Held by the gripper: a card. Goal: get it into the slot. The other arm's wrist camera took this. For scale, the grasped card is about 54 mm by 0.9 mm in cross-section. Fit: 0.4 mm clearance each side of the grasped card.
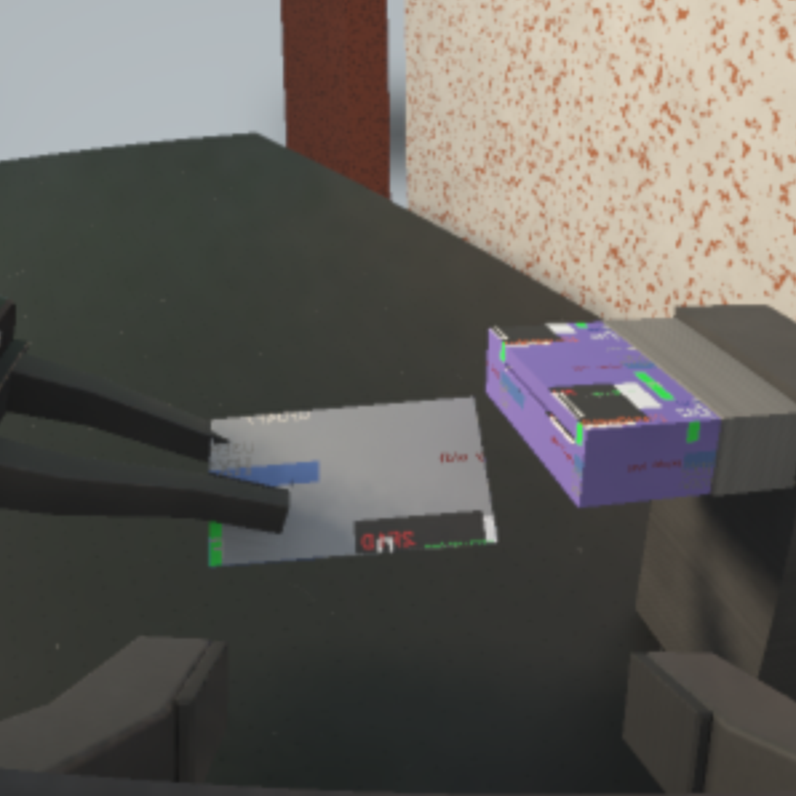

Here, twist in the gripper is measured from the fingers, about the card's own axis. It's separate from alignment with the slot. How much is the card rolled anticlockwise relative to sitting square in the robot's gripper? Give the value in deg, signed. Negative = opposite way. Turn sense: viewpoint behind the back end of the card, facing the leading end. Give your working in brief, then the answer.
Across its leading end, its midline runs from (474,401) to (496,538)
Square in the fingers, that would run from (474,431) to (498,507)
So it's rolled about 29° clockwise
Final answer: -29
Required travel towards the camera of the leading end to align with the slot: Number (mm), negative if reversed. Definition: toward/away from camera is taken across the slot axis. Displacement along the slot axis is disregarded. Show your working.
Leading end at (485,466), slot at (536,399)
Gap along the axis ≈ 5.5 mm
Pushed straight in, it lands at (502,465)
Its miss has a component of 40.2 px further from the camera
Scale that way ≈ 1.09 px/mm
Offset = 40.2 / 1.09 = 36.9 mm
Final answer: 36.9
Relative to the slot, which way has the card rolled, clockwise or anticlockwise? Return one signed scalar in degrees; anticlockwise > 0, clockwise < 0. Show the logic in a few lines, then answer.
Across its leading end, its midline runs from (474,401) to (496,538)
Matched to the slot, that would run from (474,432) to (497,506)
So it's rolled about 30° clockwise
Final answer: -30
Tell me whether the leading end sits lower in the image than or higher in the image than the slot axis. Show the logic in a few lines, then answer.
Leading end at (485,466), slot at (536,399)
Gap along the axis ≈ 5.5 mm
Pushed straight in, it lands at (502,465)
Its miss has a component of 62.2 px toward the bottom of the picture
Scale that way ≈ 3.41 px/mm
Offset = 62.2 / 3.41 = 18.2 mm
Final answer: Lower
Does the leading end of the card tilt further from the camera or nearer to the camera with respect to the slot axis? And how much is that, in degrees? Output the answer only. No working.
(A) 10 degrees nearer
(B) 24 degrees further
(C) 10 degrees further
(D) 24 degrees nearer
A
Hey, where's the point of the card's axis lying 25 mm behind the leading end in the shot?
(405,473)
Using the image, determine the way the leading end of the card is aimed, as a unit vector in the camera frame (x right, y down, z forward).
[0.99, -0.08, -0.06]
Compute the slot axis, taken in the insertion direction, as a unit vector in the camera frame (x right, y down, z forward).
[0.99, -0.10, 0.11]
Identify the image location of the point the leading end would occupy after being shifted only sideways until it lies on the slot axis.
(518,401)
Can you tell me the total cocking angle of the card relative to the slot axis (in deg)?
10
